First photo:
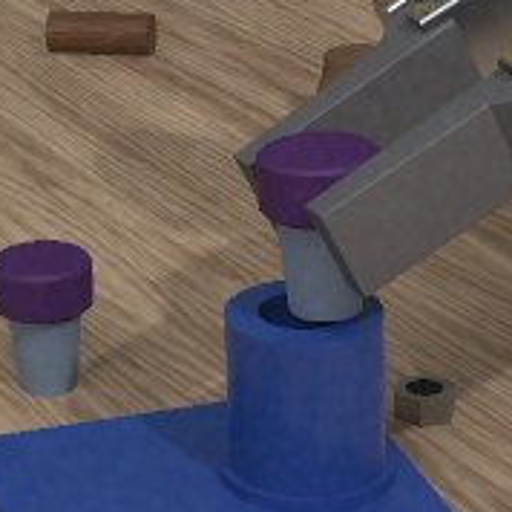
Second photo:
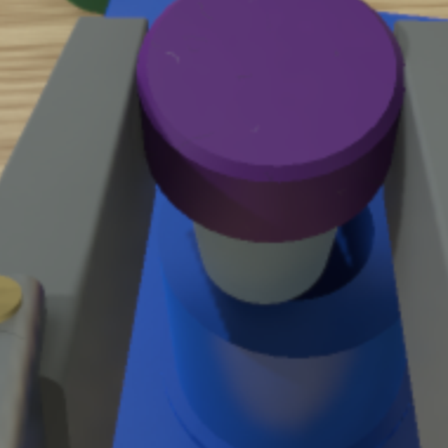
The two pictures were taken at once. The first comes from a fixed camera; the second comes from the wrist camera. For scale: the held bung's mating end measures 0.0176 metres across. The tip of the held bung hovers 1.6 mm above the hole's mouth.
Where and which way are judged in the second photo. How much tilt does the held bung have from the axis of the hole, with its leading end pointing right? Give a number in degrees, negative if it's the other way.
-1
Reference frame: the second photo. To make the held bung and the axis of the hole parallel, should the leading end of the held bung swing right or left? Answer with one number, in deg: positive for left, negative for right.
-1
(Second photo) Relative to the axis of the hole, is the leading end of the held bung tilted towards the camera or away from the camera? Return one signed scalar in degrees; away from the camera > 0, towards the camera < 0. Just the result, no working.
-1
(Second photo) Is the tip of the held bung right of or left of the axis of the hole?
Left
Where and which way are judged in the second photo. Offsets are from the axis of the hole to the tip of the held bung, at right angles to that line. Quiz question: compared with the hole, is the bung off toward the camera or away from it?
Toward it
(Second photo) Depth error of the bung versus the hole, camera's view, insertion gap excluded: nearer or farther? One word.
nearer
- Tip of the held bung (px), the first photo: (325, 306)
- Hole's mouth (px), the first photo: (303, 310)
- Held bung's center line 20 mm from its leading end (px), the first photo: (321, 213)
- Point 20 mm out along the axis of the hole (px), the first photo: (301, 218)
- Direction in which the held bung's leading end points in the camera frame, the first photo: [0.10, 0.95, 0.29]
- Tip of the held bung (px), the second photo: (264, 246)
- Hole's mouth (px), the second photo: (295, 229)
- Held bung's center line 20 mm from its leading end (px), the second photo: (268, 145)
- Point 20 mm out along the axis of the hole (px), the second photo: (300, 131)
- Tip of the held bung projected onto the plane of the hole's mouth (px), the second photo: (264, 252)
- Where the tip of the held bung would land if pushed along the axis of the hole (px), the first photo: (325, 314)
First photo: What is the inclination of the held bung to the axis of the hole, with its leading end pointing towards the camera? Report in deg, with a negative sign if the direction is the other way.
1
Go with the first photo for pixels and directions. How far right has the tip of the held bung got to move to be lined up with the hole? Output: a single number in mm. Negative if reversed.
-4.5
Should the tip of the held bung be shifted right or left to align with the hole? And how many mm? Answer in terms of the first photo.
4.5 mm left
